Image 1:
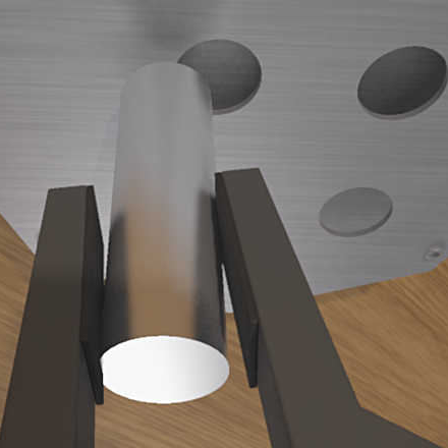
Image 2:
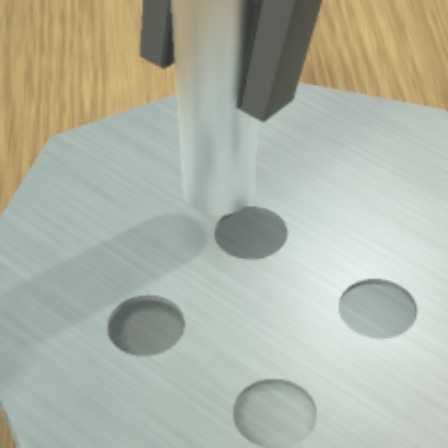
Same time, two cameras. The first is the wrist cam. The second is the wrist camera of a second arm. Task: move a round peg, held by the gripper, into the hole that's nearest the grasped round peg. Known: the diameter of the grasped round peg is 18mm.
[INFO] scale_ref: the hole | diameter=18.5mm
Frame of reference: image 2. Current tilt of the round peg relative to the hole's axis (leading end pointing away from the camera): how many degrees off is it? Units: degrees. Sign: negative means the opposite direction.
0.1
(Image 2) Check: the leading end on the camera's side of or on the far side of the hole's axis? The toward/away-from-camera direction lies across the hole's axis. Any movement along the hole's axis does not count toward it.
far side
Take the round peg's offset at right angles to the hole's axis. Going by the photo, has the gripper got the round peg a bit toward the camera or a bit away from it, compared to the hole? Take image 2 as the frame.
A bit away from the camera, 6.8 mm.
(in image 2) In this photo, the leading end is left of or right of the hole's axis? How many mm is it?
8.0 mm left
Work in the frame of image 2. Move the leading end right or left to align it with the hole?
right
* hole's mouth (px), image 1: (217, 79)
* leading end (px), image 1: (165, 101)
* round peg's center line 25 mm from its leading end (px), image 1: (165, 190)
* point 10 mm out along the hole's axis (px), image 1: (219, 109)
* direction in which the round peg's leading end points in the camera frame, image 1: [-0.01, -0.76, 0.65]
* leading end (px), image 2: (218, 189)
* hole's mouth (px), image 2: (250, 232)
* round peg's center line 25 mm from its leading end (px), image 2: (217, 105)
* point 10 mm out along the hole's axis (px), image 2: (251, 202)
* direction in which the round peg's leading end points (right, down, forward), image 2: [0.03, 0.55, 0.84]
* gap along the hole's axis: 8.1 mm
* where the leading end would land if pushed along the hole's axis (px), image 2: (219, 213)
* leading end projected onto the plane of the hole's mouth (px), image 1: (166, 77)
